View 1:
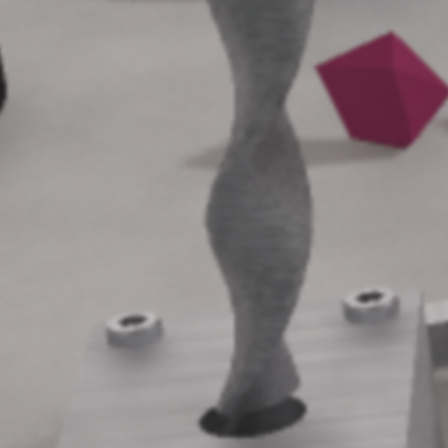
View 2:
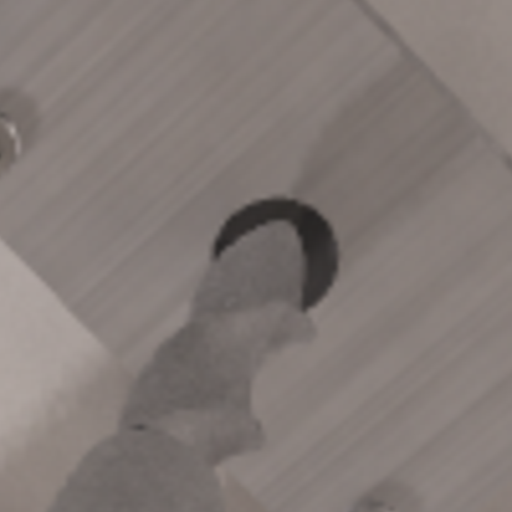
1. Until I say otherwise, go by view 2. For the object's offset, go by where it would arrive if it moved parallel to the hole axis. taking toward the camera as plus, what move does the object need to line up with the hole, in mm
+1 mm

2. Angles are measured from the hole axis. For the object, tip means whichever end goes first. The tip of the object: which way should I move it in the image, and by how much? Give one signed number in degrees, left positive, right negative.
13°

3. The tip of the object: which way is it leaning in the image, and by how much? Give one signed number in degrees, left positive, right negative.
-13°

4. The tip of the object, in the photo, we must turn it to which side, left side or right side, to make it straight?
left
